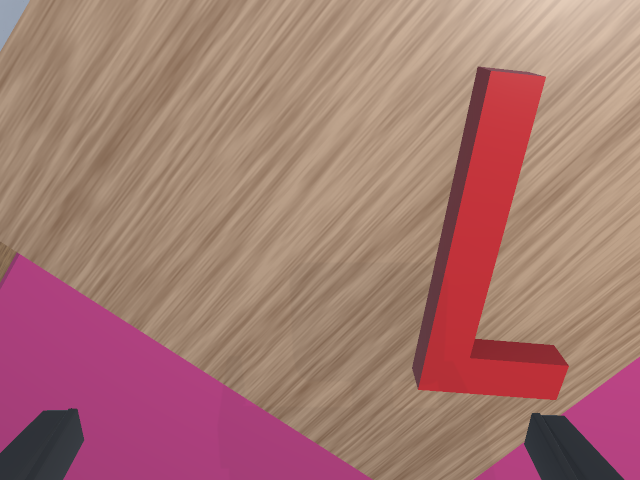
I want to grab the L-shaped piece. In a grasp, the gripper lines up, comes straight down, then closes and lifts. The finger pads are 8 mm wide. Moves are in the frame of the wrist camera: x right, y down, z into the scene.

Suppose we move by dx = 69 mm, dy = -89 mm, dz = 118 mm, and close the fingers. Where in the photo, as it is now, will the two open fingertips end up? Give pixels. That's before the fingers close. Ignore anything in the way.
(383, 103) and (577, 107)

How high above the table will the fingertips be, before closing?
8 mm

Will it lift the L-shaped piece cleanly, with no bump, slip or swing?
Yes

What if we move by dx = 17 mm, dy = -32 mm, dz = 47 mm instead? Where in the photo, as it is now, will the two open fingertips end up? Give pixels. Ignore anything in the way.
(228, 241) and (520, 246)

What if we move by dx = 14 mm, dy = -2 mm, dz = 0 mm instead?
(159, 414) and (603, 418)
